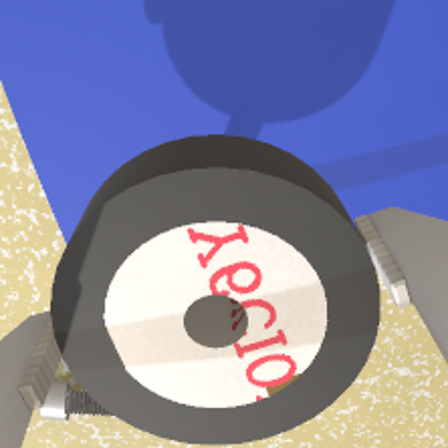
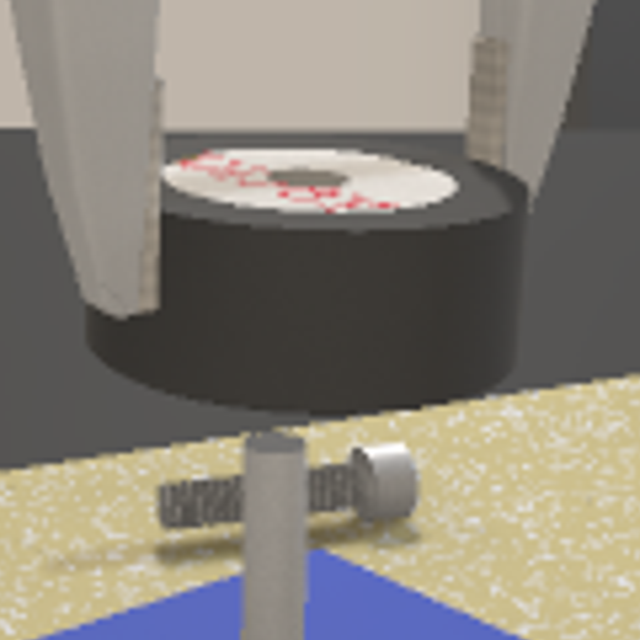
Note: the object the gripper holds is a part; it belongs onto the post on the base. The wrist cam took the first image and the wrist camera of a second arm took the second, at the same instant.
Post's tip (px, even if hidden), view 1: (219, 259)
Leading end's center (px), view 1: (215, 267)
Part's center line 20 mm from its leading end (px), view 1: (215, 317)
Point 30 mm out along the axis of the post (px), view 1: (226, 330)
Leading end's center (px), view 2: (300, 347)
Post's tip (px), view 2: (274, 443)
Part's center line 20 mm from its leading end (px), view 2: (307, 190)
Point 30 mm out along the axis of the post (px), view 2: (277, 214)
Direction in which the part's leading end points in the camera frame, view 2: [-0.03, 0.98, 0.21]
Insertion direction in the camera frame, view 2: [0.00, 0.98, 0.21]
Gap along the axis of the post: 14 mm
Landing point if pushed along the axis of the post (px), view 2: (299, 454)
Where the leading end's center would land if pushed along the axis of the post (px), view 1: (212, 239)

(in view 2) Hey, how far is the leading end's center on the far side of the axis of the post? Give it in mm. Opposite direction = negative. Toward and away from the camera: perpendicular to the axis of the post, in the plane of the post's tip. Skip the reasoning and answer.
-4

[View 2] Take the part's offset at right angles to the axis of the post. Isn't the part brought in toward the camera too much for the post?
Yes

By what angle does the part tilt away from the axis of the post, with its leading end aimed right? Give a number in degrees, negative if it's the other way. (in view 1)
2
